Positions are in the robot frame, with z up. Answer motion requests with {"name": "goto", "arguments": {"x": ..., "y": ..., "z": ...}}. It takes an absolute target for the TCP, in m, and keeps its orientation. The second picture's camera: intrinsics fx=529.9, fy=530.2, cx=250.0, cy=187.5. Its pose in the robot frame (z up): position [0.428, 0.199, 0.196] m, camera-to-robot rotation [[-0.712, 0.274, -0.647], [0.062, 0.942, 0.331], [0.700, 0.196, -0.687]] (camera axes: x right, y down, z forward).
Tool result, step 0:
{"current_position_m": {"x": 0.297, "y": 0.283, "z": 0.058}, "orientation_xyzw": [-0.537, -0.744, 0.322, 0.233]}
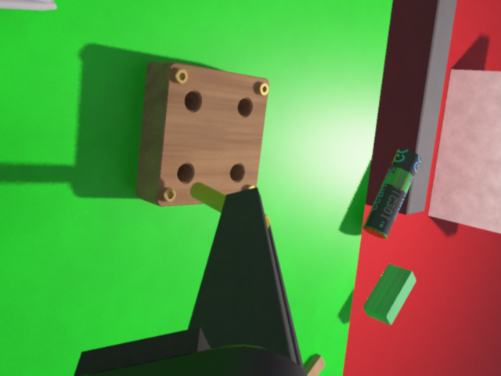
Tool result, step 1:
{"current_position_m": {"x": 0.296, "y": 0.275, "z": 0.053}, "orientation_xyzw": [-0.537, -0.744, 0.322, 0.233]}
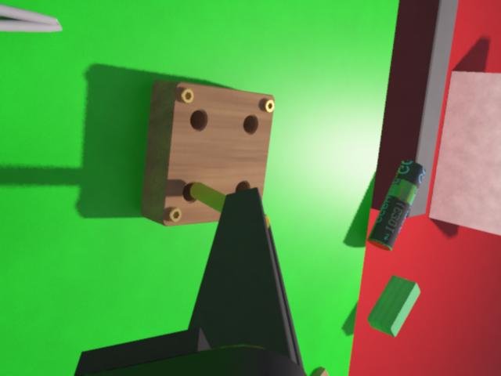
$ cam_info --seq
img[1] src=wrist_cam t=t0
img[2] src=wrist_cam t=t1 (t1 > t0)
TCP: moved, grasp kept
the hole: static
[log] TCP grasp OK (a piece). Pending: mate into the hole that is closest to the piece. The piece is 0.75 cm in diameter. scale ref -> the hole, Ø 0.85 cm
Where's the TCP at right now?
{"x": 0.296, "y": 0.275, "z": 0.053}
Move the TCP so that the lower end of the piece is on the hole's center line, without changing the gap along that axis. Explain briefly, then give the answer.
Now at {"x": 0.296, "y": 0.275, "z": 0.053}
Move by {"x": 0.001, "y": 0.002, "z": 0.000}
x: 0.296 + 0.001 = 0.297
y: 0.275 + 0.002 = 0.277
z: 0.053 + 0.000 = 0.053
So: {"name": "goto", "arguments": {"x": 0.297, "y": 0.277, "z": 0.053}}
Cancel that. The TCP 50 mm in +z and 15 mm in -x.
{"name": "goto", "arguments": {"x": 0.281, "y": 0.275, "z": 0.103}}
